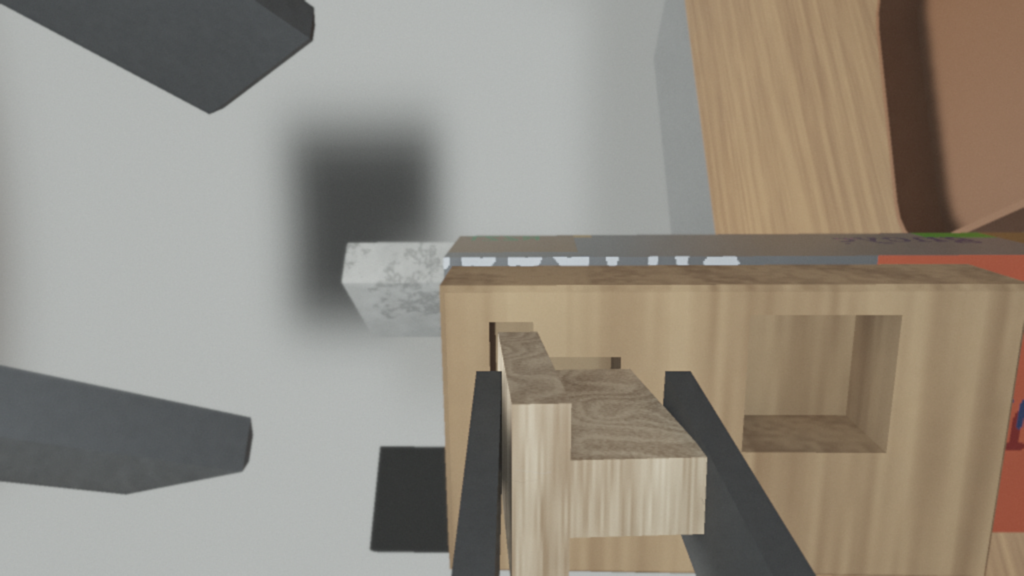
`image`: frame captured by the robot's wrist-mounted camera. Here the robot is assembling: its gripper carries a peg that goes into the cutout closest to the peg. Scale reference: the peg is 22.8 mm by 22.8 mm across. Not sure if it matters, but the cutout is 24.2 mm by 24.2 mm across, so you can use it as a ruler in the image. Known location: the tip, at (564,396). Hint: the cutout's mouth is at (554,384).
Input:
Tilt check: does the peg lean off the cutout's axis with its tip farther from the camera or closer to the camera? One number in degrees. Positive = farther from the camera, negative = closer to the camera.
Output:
4
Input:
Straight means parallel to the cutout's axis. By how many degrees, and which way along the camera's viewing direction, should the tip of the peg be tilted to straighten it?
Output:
4° toward the camera
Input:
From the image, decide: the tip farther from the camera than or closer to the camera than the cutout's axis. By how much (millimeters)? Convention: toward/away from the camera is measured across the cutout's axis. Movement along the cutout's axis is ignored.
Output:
1.4 mm closer
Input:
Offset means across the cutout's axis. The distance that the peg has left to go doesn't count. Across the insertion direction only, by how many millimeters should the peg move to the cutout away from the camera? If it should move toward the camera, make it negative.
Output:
+1.4 mm
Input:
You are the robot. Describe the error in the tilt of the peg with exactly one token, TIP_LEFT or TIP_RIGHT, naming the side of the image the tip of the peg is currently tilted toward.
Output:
TIP_LEFT
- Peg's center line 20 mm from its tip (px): (582,436)
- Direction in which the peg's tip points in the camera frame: [-0.06, -0.14, 0.99]
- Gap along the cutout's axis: 9.4 mm
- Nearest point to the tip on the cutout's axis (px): (556,404)
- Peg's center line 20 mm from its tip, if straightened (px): (568,447)
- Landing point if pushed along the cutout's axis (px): (562,377)
